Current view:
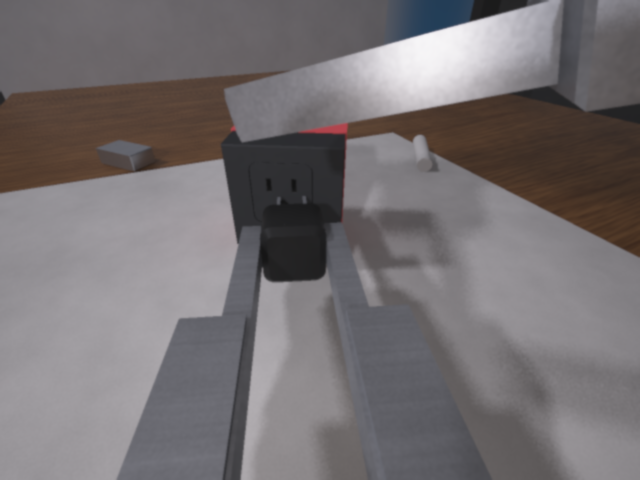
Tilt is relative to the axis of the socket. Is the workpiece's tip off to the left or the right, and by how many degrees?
The left, 7°
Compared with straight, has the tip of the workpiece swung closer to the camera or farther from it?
farther
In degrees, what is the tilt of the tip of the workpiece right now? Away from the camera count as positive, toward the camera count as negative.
+8°
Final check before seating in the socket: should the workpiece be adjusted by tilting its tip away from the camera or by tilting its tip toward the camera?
It should be adjusted by tilting its tip 8° toward the camera.
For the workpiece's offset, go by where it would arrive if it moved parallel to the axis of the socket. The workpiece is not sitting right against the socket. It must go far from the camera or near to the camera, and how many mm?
Near to the camera, by 6 mm.
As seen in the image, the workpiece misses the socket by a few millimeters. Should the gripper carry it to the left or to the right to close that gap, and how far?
To the left, 7 mm
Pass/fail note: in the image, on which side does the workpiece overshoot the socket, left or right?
Right
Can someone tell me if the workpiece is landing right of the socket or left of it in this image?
It's landing right of it.
